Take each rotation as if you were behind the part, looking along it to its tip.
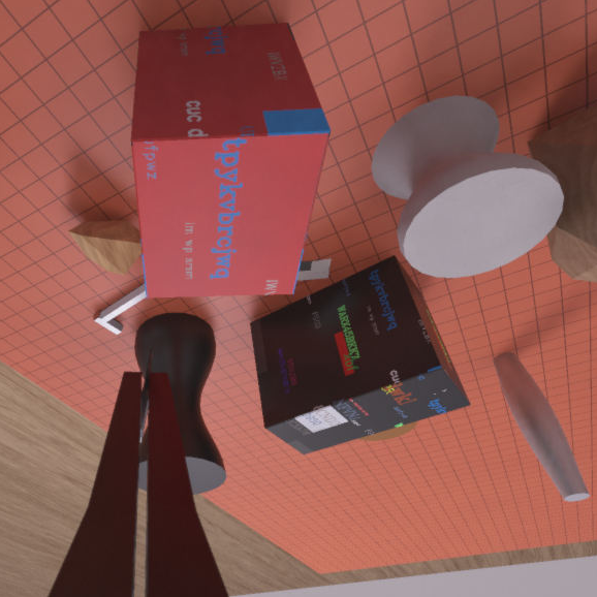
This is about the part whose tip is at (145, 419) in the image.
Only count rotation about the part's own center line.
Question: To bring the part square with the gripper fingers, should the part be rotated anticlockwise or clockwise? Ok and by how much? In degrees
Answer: 9 degrees anticlockwise
